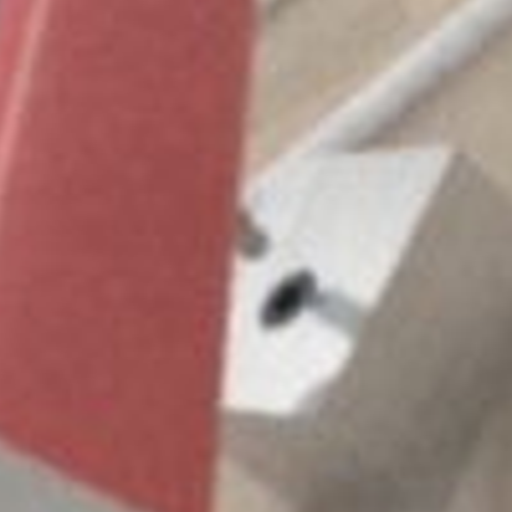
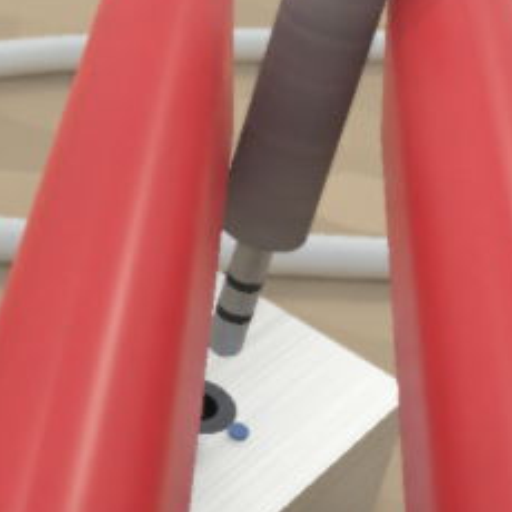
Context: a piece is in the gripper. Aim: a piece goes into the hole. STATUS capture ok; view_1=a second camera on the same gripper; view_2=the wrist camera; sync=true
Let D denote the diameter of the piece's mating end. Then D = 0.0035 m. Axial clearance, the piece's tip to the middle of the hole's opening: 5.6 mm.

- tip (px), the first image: (260, 251)
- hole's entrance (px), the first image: (287, 299)
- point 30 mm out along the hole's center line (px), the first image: (79, 114)
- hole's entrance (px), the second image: (196, 405)
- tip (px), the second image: (222, 348)
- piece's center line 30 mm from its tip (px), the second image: (311, 70)
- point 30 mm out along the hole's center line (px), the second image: (268, 130)
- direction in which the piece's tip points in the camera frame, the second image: [-0.27, 0.89, 0.36]
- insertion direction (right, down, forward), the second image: [-0.23, 0.90, 0.36]
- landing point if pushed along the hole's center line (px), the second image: (209, 396)
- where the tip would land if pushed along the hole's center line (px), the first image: (297, 283)
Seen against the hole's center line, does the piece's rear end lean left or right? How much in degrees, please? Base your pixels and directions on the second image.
right, 2°
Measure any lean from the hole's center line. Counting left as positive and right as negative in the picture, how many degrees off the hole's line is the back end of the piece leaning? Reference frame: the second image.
-2°
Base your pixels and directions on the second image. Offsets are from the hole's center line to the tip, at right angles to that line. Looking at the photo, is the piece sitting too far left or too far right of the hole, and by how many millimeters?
Too far right, 1.0 mm
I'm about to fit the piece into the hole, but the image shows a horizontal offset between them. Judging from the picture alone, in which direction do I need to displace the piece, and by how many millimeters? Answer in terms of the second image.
Left, 1.0 mm.
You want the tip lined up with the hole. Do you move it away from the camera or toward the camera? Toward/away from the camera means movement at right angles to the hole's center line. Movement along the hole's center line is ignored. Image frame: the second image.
toward
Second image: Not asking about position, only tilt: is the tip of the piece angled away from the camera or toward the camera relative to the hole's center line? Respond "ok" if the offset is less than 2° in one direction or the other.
ok
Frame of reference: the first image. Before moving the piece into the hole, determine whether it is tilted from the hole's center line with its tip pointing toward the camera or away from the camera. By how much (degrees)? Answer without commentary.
away, 1°
